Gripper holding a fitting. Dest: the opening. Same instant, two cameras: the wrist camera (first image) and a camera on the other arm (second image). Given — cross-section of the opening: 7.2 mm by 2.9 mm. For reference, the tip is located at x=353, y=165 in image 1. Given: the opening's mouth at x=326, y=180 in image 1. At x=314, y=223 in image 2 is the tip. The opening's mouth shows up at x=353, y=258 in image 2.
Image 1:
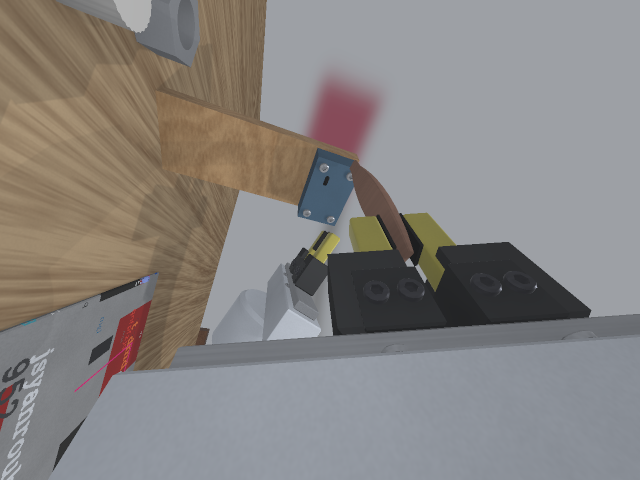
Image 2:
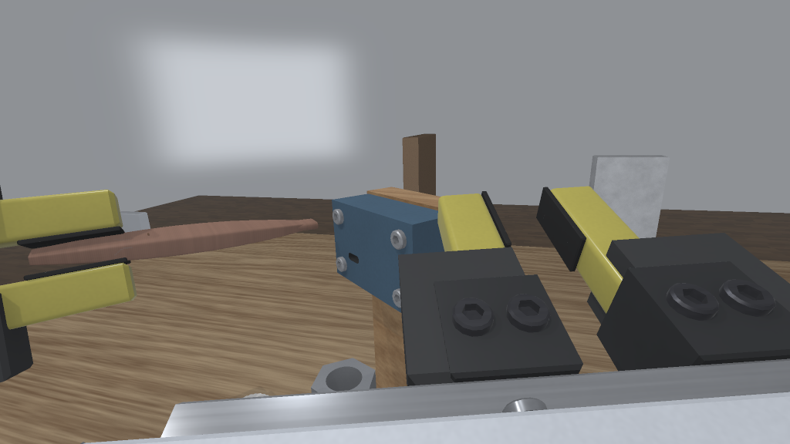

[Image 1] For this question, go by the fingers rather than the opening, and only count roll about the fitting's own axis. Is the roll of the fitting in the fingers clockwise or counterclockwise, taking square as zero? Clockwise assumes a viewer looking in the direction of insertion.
clockwise
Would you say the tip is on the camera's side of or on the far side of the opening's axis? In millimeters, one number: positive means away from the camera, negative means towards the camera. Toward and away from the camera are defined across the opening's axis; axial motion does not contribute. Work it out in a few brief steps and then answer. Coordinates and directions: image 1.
Image 1: tip at x=353, y=165, opening at x=326, y=180
Image 2: tip at x=314, y=223, opening at x=353, y=258
Let g be the gap along the axis, d the offset away from image 1's camera, and s the offset to the right in image 1
s ≈ 18.9 mm
In image 1 it looks -6.3 mm out along the axis: 0.44 g + 0.89 d - 0.13 s = -6.3
In image 2 it looks 10.9 mm out along the axis: 0.89 g - 0.45 d + 0.11 s = 10.9
Solving: g = 6.2 mm, d = -7.4 mm
=> -7.4
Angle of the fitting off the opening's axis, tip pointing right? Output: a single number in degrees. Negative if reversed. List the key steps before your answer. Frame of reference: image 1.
Tip at x=353, y=165
50 mm back along its center line: x=380, y=212
If it were straight, that would be at x=372, y=211
The difference has a component of 7.7 px right
At about 2.4 px/mm, that's 7.7 / 2.4 = 3.2 mm
Its back end leans asin(3.2 / 50) = 4° that way, so its tip points left
=> -4
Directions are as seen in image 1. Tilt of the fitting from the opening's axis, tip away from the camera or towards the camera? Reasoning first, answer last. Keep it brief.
If it were straight, the fitting would be seen about 25° from end-on
It's seen about 28° from end-on
Its back end leans 28 - 25 = 3° away from the camera, so its tip points towards the camera
=> towards
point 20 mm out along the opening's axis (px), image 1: x=328, y=196
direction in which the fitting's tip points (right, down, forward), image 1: [-0.10, -0.65, 0.76]
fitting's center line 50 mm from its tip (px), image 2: x=158, y=242
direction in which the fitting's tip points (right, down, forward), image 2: [0.80, -0.11, 0.59]
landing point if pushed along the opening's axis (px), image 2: x=329, y=220
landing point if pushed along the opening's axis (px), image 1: x=351, y=161
